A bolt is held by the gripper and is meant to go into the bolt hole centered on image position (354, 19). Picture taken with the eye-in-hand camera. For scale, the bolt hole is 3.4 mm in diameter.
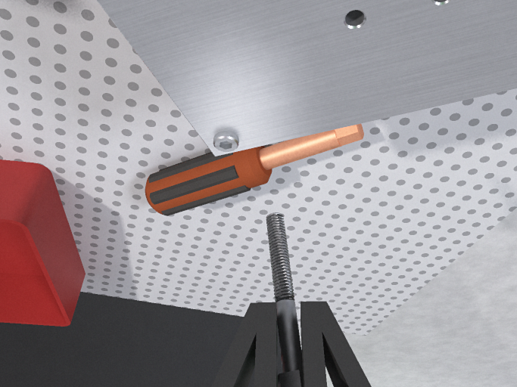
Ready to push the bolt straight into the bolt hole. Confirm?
No. Tilt the bolt's tail end 5.6 degrees left, pivoting on its tip. Shift the bolt 15.9 mm right and 13.0 mm to the near side. Then guide it straight in.
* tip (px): (274, 216)
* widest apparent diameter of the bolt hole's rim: 20 px
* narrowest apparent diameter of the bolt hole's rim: 15 px
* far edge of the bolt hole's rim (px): (354, 27)
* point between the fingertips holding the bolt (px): (288, 311)
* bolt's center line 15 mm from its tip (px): (285, 305)
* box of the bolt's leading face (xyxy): [265, 212, 283, 221]
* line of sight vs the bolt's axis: 59.9 degrees
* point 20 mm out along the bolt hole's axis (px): (368, 103)
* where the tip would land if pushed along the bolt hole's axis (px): (273, 80)
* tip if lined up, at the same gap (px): (377, 162)
